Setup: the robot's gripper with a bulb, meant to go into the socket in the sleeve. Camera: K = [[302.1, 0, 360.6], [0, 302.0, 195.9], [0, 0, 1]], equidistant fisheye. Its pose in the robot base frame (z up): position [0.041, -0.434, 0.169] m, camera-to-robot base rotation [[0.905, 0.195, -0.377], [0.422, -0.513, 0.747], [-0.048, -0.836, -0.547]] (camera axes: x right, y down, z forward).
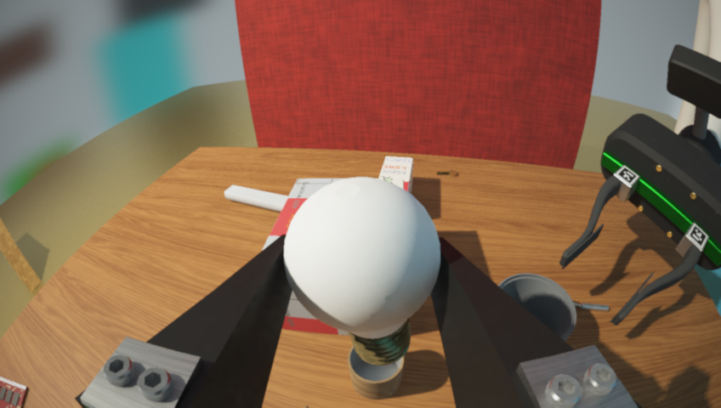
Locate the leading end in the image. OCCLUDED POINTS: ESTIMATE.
(382, 341)
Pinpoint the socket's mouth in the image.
(375, 358)
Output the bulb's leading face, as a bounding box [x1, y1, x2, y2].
[356, 320, 408, 364]
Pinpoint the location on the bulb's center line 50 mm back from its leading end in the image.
(365, 267)
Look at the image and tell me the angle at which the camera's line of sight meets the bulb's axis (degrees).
30°
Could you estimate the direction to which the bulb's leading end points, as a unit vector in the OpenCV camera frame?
[0.17, 0.83, 0.54]
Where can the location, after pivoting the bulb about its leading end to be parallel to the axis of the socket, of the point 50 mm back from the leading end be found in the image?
(383, 266)
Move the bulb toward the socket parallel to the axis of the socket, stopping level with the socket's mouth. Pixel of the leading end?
(382, 366)
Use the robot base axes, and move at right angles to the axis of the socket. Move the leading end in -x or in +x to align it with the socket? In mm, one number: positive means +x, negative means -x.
-5
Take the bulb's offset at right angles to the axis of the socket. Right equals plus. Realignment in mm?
-3 mm
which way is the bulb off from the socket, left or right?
right
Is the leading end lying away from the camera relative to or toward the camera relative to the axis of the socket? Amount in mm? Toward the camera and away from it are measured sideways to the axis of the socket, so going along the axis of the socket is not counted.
Toward, 5 mm
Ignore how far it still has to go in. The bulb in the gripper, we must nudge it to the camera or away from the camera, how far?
Away from the camera, 5 mm.
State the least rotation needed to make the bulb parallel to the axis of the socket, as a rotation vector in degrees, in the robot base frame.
[-3, 6, 0]
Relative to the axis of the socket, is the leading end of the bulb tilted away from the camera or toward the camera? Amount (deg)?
0°
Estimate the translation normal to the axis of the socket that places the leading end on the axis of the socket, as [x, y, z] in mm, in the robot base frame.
[-5.0, 3.2, 0.0]
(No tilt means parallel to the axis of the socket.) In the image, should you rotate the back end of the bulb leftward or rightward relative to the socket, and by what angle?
Rightward, 7°
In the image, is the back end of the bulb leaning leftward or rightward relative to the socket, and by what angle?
Leftward, 7°
